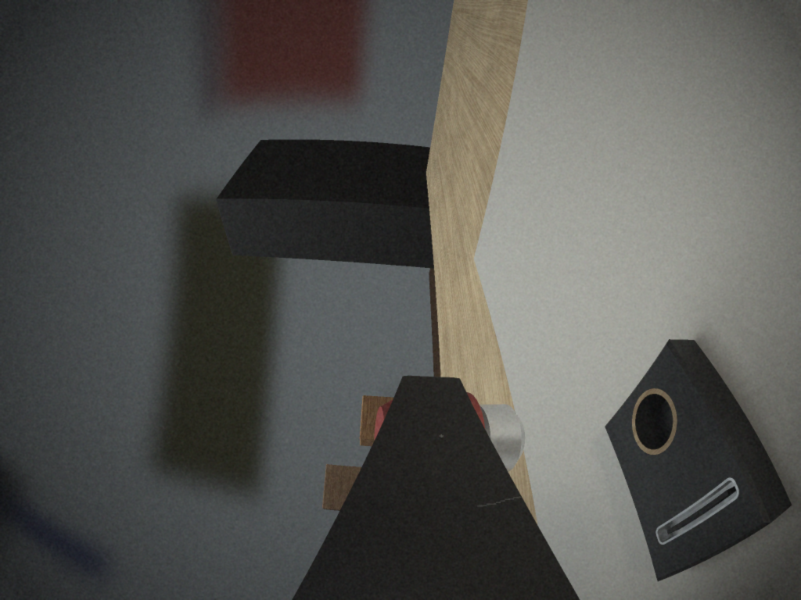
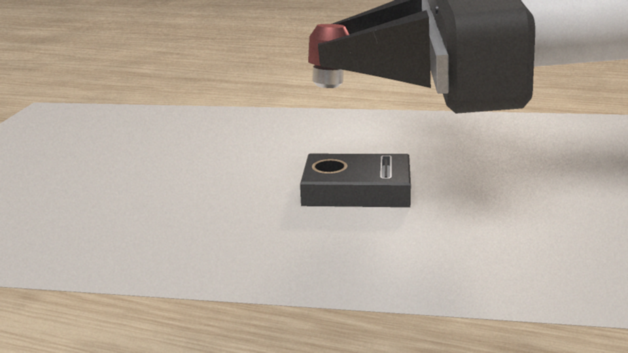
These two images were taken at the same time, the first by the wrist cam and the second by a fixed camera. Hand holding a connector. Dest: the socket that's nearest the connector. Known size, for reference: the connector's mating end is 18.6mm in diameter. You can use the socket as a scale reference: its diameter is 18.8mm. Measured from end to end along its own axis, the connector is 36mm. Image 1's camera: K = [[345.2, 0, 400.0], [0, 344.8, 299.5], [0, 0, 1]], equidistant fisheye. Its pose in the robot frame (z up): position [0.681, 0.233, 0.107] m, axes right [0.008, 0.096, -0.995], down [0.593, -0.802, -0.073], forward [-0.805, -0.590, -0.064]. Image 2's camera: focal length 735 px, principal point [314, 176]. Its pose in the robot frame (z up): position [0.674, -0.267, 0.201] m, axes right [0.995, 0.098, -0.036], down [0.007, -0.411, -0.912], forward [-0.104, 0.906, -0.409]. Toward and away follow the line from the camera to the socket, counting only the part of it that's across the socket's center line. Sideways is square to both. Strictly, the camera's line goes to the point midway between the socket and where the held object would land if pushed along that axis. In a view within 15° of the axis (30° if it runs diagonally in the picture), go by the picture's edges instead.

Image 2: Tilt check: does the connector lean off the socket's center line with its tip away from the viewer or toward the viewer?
Toward

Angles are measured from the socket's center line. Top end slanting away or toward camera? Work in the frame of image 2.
away

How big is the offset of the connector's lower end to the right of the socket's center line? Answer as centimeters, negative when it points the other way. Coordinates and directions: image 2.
0.0

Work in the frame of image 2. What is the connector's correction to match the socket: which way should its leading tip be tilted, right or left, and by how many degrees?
Right, 4.9 degrees

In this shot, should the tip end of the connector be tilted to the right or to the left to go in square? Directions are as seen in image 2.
It should be tilted to the right.

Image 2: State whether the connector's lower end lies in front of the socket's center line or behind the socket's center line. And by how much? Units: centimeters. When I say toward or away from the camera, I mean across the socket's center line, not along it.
In front, 0.1 cm

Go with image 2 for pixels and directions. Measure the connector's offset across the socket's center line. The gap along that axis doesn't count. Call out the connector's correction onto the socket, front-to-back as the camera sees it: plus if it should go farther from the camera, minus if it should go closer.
+1 mm

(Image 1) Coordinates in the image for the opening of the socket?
[653, 421]

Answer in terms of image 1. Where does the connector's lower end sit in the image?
[512, 437]

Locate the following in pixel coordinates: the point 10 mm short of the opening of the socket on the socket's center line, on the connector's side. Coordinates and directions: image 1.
[632, 424]

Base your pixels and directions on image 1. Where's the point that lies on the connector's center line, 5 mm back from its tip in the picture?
[496, 438]

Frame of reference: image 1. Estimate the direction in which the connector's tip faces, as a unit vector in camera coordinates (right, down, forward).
[0.98, 0.10, 0.18]

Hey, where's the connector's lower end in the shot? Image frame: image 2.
[327, 85]

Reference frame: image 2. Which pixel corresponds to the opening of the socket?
[329, 166]

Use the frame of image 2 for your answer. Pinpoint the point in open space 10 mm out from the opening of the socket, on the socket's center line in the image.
[329, 151]

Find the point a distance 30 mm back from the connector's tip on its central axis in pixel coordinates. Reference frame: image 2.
[330, 35]

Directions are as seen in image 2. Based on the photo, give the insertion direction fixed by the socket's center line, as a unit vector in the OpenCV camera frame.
[0.04, 0.91, 0.41]

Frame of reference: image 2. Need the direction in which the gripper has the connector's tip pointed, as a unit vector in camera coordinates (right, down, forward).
[-0.05, 0.94, 0.33]

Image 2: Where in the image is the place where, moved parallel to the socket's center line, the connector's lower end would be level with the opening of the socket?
[329, 166]

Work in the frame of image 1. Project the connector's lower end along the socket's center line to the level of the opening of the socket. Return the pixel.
[652, 423]
